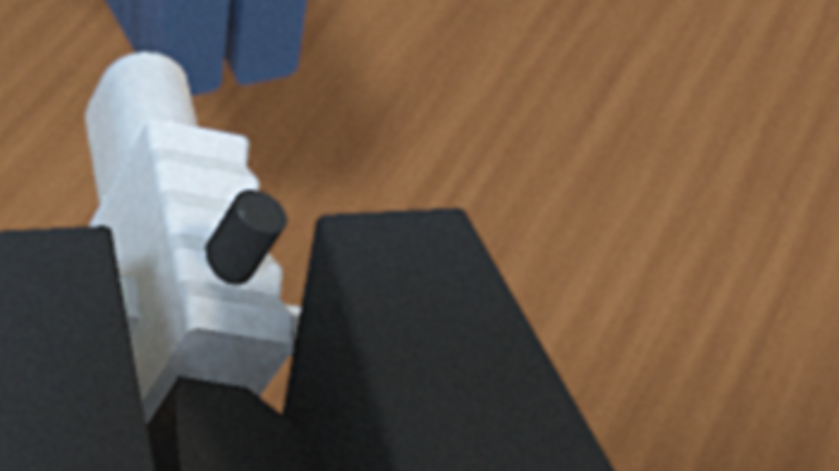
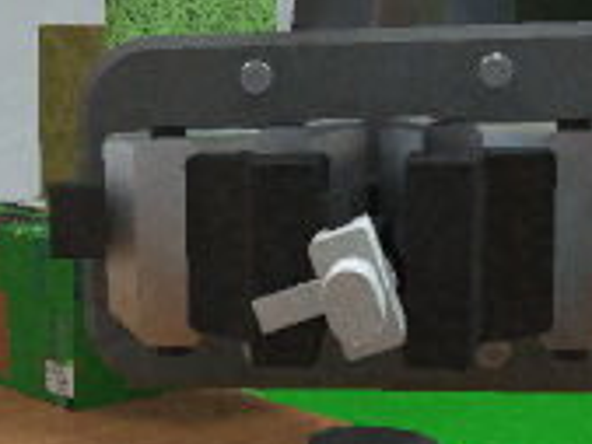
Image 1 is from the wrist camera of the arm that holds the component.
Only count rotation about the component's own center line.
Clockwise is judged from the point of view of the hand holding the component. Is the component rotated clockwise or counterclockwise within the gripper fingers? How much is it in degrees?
19° clockwise
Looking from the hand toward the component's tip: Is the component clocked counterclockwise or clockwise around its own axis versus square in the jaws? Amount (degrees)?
19° clockwise
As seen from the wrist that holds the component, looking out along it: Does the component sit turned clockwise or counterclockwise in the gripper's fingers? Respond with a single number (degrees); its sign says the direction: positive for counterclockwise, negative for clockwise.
-19
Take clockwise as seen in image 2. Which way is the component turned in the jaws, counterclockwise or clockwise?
counterclockwise
